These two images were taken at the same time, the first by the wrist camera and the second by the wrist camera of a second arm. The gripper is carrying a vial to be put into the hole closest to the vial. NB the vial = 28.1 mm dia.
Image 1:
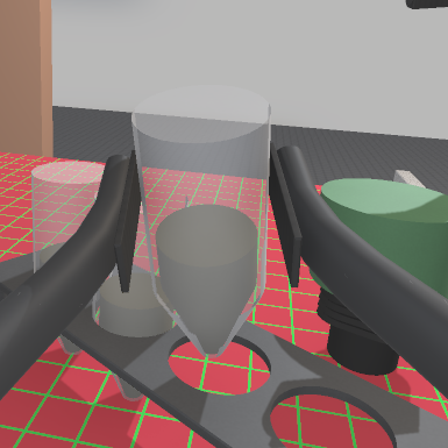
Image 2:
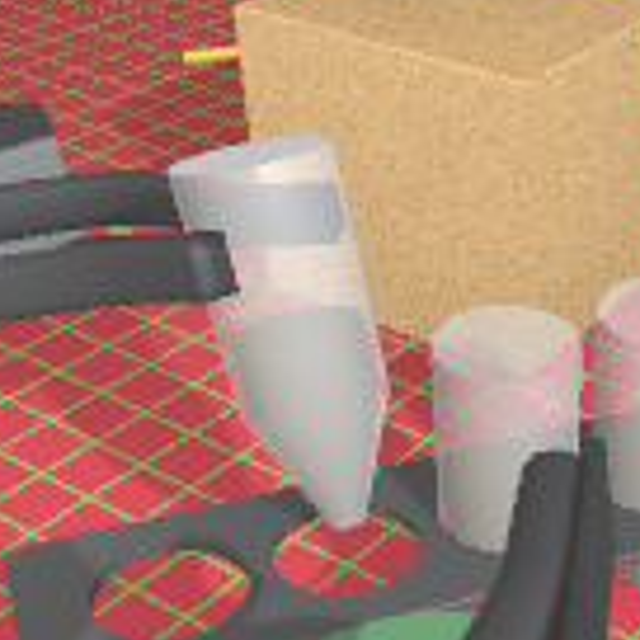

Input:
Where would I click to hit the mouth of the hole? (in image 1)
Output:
(219, 360)

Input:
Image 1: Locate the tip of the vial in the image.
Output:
(211, 347)

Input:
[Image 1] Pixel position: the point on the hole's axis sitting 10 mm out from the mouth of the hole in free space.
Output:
(222, 329)

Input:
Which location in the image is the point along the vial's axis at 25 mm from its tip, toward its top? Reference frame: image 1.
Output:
(208, 280)

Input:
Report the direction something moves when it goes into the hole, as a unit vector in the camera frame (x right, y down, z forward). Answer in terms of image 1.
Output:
[-0.05, 0.95, 0.30]

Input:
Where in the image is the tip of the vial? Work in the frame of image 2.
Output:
(347, 520)

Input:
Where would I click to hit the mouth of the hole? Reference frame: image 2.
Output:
(346, 546)

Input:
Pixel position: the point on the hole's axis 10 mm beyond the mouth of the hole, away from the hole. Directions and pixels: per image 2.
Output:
(342, 506)

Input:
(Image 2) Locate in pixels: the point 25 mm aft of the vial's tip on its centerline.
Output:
(315, 401)

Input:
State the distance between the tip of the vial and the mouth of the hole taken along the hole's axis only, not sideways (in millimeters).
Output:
4

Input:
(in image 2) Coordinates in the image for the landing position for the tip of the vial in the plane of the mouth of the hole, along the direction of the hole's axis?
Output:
(349, 538)

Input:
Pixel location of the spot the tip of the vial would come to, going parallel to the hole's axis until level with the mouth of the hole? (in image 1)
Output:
(210, 361)

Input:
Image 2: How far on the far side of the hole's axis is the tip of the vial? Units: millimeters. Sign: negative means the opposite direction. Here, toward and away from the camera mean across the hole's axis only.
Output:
3

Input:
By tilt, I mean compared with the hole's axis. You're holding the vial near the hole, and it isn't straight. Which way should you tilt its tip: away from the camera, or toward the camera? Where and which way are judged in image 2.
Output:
away

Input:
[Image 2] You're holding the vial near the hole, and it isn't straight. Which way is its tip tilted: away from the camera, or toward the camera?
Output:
toward

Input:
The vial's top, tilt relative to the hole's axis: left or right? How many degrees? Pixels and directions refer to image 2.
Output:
8° left

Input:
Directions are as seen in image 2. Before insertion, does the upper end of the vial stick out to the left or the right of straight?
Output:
left
